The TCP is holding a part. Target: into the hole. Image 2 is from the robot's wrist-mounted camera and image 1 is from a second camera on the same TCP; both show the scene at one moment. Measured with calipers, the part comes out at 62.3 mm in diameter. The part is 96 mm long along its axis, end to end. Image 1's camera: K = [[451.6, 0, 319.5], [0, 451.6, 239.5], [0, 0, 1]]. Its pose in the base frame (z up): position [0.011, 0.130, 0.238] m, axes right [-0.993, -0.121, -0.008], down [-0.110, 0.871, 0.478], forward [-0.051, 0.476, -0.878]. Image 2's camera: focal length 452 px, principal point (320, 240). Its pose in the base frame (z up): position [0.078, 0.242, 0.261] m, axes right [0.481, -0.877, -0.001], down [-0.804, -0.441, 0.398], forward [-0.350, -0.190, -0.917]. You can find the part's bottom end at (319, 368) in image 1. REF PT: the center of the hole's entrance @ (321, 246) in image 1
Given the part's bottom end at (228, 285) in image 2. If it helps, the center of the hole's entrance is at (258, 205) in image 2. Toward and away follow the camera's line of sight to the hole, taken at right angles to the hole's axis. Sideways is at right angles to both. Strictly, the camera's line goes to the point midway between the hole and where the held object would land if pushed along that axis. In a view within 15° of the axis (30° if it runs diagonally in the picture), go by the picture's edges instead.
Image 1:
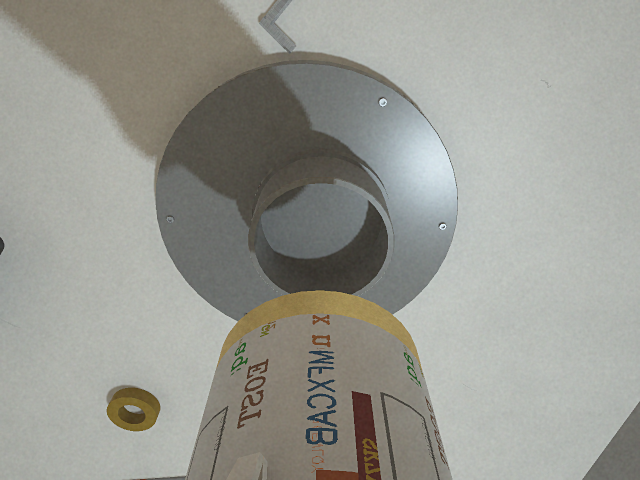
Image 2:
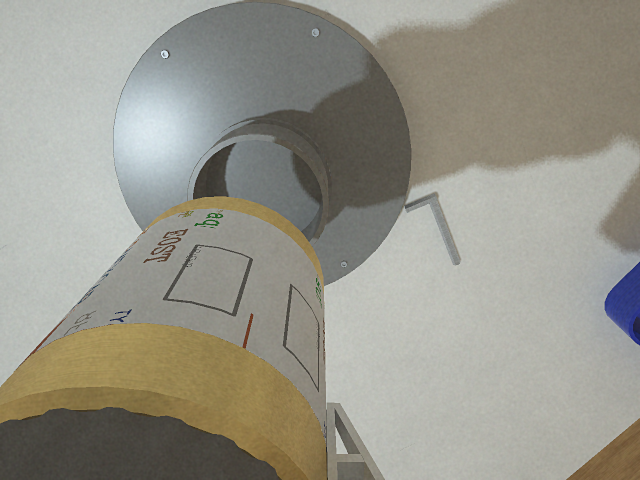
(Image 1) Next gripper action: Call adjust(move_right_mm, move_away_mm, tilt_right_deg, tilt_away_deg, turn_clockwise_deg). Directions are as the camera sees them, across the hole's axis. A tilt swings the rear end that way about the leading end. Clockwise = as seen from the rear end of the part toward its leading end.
adjust(0.2, 0.5, 0, 0, 0)
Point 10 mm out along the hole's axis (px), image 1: (321, 256)
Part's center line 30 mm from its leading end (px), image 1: (318, 451)
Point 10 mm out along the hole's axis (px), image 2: (255, 212)
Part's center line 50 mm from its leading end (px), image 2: (187, 395)
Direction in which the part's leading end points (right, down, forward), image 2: [0.00, -0.41, 0.91]
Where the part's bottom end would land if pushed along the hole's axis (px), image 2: (259, 205)
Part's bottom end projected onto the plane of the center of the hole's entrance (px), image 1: (320, 245)

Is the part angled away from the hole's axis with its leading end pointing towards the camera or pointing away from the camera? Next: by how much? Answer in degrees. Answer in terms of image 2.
0 deg
